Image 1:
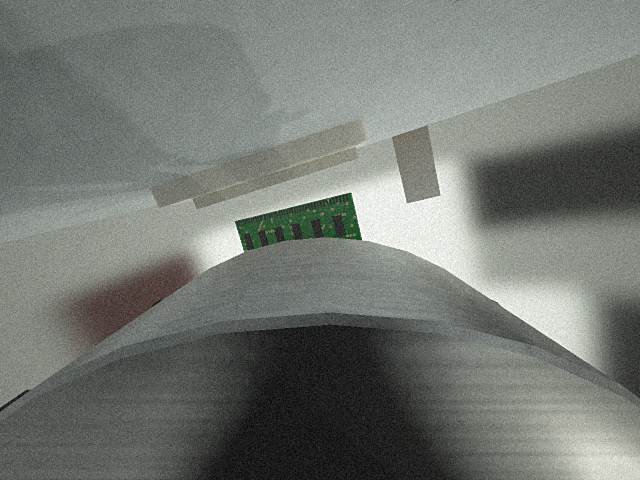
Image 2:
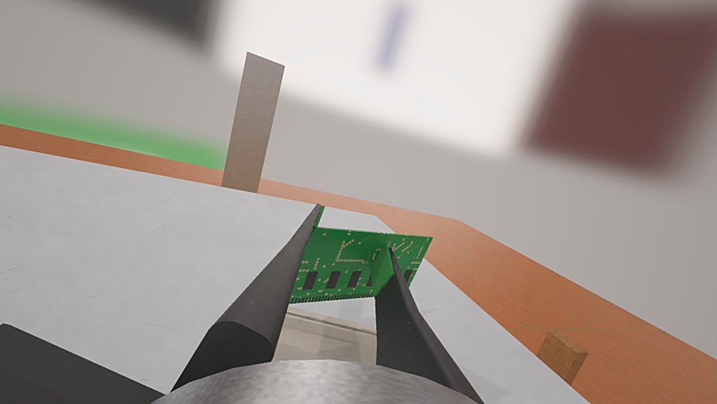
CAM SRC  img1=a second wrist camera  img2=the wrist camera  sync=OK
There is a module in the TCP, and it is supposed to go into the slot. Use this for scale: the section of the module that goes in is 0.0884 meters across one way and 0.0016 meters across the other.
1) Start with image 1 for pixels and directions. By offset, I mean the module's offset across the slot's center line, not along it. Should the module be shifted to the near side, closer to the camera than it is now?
Yes
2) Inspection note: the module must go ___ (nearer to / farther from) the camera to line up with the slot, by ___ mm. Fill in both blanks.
Nearer to, 8.4 mm
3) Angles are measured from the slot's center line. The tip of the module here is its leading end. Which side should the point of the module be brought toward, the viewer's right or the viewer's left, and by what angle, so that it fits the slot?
The viewer's left, 4°
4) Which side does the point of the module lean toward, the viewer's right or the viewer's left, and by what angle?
The viewer's right, 4°
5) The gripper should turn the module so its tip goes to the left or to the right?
So the tip goes to the left.
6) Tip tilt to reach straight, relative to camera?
5° toward the camera.
